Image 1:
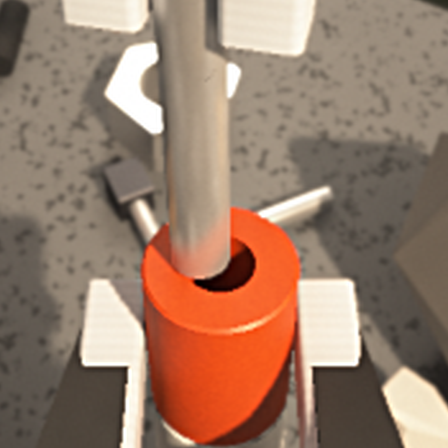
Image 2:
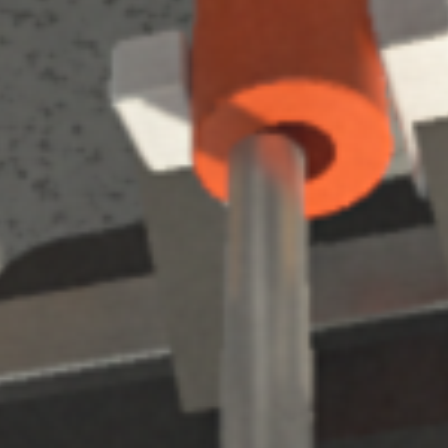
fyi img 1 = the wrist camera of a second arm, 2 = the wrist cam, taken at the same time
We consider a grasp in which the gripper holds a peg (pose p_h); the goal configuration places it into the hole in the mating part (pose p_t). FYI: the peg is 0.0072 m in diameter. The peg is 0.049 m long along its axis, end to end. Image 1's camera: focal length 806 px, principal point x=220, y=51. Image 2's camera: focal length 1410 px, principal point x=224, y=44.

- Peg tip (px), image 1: x=200, y=254
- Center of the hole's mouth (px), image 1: x=220, y=263
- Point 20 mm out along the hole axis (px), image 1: x=220, y=139
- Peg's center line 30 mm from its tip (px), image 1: x=192, y=52
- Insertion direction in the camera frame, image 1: [0.00, 0.81, 0.59]
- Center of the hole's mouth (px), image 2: x=290, y=153
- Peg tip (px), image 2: x=265, y=160
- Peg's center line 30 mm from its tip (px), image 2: x=267, y=439
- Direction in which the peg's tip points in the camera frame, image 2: [0.02, -0.66, 0.75]
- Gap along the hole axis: 1 mm
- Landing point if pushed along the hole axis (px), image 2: x=265, y=153
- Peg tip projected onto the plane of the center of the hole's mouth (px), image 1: x=200, y=259
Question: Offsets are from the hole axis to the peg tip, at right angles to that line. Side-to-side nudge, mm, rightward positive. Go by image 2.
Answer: 2 mm
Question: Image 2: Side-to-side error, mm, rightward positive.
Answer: -2 mm
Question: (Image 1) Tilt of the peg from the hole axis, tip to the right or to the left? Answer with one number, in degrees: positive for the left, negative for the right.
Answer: -1
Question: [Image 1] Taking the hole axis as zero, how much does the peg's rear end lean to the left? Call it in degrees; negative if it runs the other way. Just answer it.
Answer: 1
